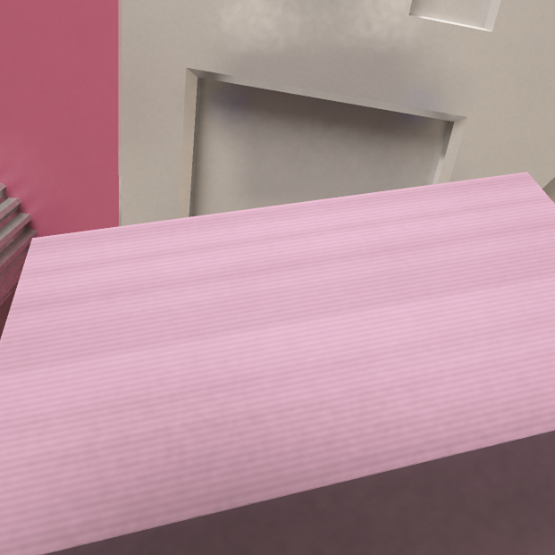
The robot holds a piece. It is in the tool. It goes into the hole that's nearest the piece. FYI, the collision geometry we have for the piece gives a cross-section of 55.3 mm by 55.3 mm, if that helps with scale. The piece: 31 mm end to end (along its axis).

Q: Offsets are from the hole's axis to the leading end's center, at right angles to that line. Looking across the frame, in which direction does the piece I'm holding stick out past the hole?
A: To the right.
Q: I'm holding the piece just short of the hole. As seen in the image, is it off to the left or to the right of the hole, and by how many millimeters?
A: To the right, 0.8 mm
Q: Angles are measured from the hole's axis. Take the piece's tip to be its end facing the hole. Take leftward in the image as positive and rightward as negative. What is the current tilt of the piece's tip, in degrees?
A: 12°
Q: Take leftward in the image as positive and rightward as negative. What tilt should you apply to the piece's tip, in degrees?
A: -12°
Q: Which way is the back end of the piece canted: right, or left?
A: It's canted right.
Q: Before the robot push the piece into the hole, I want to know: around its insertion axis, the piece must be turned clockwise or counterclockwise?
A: Clockwise
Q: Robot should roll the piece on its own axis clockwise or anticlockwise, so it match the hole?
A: clockwise
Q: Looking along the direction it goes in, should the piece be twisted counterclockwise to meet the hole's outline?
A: No.
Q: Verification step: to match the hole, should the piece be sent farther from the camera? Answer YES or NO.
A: YES
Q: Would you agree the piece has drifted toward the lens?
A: Yes
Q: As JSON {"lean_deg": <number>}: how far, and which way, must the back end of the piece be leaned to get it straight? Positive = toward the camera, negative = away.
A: {"lean_deg": 13}
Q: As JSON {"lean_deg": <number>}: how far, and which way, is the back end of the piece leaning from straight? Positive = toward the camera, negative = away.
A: {"lean_deg": -13}
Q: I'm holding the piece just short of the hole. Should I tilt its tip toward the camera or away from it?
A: Away from the camera.
